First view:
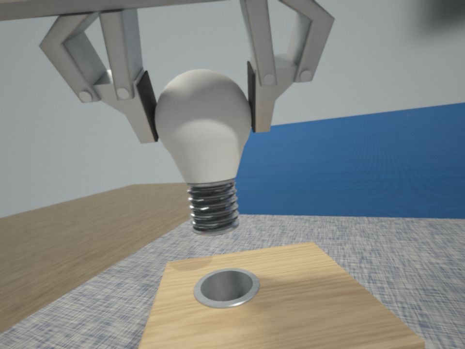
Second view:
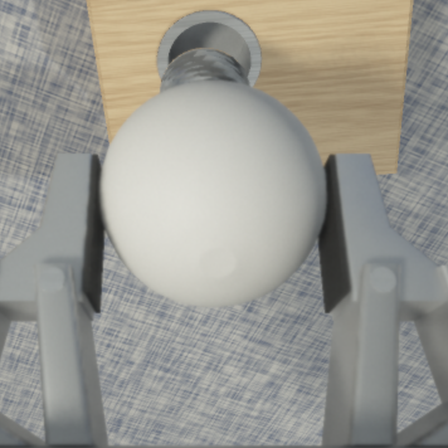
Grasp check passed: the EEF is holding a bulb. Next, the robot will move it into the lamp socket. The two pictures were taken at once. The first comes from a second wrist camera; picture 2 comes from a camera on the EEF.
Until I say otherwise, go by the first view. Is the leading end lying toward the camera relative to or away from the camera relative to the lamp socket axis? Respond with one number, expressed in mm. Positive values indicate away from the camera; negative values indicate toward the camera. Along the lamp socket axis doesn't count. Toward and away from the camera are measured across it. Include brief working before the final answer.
The first view: leading end at [215, 227], lamp socket at [226, 284]
The second view: leading end at [204, 88], lamp socket at [209, 62]
Let g be the gap along the axis, d the offset away from the first view's camera, and s the offset to the right in the first view
s ≈ -2.4 mm
In the first view it looks 27.7 mm out along the axis: 0.86 g + 0.52 d + 0.01 s = 27.7
In the second view it looks 7.1 mm out along the axis: 0.36 g - 0.93 d + 0.04 s = 7.1
Solving: g = 29.9 mm, d = 3.8 mm
Final answer: 3.8
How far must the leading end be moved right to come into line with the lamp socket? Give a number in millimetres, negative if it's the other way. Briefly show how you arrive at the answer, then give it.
Leading end at [215, 227], lamp socket at [226, 284]
Gap along the axis ≈ 30.1 mm
Pushed straight in, it lands at [221, 281]
Its miss has a component of 4.5 px left
Scale that way ≈ 1.89 px/mm
Offset = 4.5 / 1.89 = 2.4 mm
Final answer: 2.4
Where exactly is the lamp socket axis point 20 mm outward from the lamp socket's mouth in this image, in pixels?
[222, 248]
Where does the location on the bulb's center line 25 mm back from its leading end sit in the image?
[210, 180]
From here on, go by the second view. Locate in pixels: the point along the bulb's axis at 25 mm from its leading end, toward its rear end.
[207, 128]
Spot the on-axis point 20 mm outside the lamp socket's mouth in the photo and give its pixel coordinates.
[211, 86]
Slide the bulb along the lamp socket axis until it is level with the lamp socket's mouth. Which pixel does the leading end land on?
[201, 52]
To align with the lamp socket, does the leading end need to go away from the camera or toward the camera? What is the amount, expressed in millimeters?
3.9 mm away
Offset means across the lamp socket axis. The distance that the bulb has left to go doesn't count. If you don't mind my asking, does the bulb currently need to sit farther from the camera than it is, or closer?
farther
